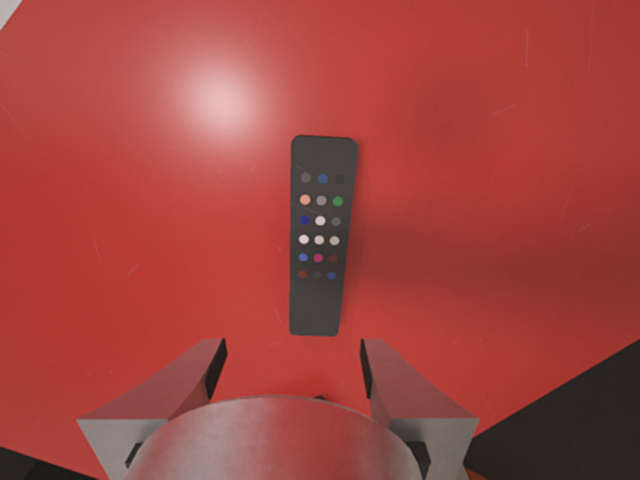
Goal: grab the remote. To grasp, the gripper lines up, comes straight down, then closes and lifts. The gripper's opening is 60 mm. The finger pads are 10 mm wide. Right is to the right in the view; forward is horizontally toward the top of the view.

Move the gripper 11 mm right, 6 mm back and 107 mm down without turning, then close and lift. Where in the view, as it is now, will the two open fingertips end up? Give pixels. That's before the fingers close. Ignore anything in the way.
(281, 250) and (354, 250)

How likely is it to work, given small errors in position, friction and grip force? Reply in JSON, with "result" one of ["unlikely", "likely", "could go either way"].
{"result": "likely"}
